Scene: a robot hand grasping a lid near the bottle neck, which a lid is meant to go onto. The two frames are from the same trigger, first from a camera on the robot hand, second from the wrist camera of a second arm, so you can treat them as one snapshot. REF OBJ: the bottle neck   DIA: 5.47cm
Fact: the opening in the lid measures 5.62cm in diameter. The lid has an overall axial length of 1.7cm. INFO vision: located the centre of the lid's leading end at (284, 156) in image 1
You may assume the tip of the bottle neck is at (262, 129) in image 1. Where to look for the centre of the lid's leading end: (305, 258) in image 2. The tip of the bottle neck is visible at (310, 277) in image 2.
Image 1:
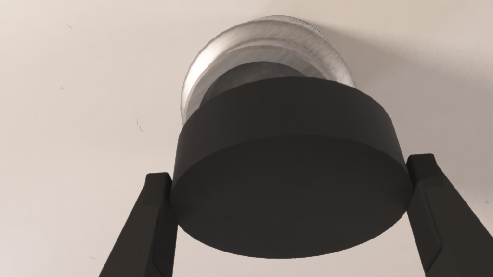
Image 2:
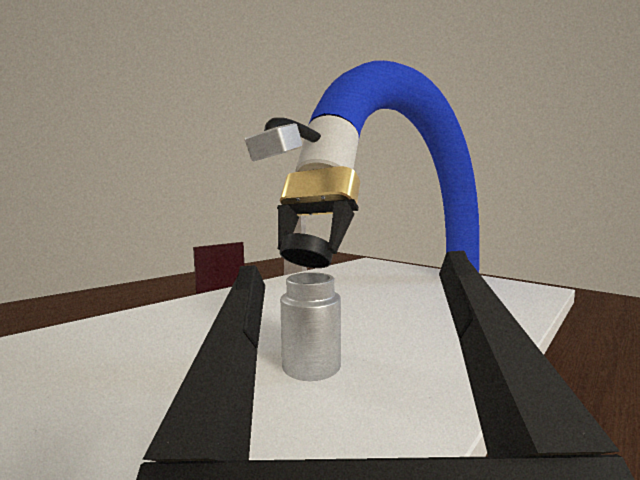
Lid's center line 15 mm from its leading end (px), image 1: (288, 202)
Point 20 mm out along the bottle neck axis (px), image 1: (257, 149)
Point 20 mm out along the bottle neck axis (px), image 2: (310, 260)
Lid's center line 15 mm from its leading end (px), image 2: (307, 246)
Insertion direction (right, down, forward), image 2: [0.01, 0.99, 0.12]
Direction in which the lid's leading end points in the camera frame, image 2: [-0.19, 0.90, -0.40]
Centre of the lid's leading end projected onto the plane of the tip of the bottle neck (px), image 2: (305, 276)
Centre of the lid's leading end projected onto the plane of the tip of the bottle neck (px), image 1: (286, 134)

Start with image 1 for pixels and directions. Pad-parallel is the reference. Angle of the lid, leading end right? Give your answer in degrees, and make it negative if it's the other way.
0

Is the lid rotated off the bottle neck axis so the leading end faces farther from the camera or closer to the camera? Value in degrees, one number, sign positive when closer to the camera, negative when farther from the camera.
32

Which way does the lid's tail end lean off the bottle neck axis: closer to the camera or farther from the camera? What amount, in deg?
Farther, 32 deg

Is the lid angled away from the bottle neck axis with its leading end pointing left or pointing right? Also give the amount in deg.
Left, 10 deg

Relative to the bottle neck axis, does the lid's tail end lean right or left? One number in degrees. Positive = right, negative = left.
10
